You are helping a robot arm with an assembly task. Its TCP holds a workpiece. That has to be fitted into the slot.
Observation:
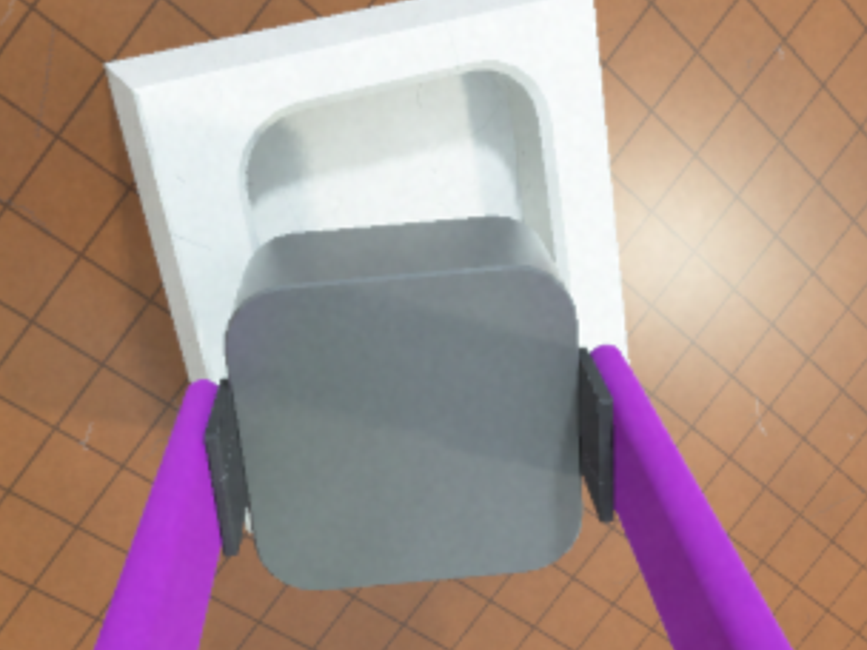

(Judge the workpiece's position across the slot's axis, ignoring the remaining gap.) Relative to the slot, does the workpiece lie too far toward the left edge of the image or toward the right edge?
It lies too far toward the left edge.
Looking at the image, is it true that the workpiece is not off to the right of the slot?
Yes
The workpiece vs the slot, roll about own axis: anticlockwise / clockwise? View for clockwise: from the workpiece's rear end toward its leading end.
clockwise
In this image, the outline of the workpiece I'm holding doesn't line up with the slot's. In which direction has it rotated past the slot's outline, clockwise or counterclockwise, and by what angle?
Clockwise, 5.1°.
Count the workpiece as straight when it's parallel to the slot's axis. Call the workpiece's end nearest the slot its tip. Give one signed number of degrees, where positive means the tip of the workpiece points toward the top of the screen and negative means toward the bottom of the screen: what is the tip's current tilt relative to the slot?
2.6
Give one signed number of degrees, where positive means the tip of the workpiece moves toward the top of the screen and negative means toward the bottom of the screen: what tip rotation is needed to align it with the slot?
-2.6
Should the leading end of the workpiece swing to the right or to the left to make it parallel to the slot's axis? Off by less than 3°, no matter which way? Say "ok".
left
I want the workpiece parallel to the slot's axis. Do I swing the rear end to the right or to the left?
right
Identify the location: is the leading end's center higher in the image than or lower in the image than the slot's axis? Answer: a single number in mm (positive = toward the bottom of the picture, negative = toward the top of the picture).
+13.8
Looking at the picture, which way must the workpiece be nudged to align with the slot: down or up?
Up
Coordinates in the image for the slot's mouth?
[416, 244]
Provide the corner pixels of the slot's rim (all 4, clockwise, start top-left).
[233, 127], [535, 57], [569, 342], [302, 424]
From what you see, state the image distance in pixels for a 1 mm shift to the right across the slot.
6.5
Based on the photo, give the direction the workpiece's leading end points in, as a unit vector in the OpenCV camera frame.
[-0.04, -0.39, 0.92]
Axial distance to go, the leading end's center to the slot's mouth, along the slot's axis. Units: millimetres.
12.8 mm
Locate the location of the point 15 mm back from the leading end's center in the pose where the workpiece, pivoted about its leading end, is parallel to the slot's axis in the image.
[443, 405]
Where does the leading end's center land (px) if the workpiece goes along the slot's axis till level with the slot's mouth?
[375, 339]
